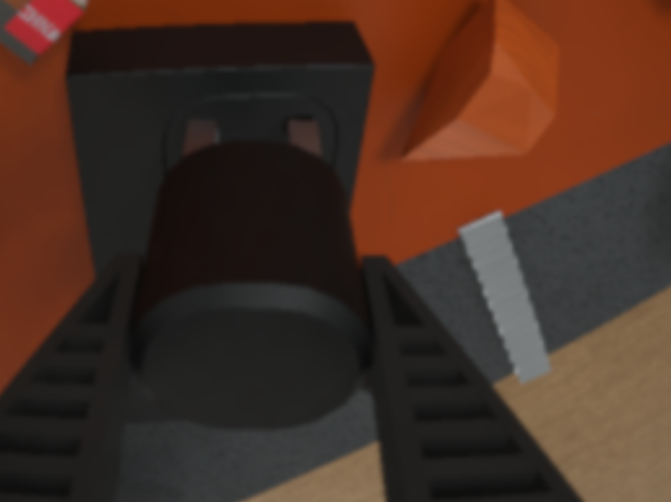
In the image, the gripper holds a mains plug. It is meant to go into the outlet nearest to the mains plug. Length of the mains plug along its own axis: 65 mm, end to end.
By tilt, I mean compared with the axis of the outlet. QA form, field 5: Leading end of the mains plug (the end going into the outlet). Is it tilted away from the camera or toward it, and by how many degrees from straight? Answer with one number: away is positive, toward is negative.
9°
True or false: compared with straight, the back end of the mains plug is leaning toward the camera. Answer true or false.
true
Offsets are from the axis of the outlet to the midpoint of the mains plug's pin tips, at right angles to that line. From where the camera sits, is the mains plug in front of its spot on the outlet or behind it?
in front
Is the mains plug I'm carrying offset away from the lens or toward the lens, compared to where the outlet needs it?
It's offset toward the lens.
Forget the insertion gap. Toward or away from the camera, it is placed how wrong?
Too much toward the camera
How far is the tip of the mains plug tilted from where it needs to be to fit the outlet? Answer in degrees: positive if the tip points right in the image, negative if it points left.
+6°
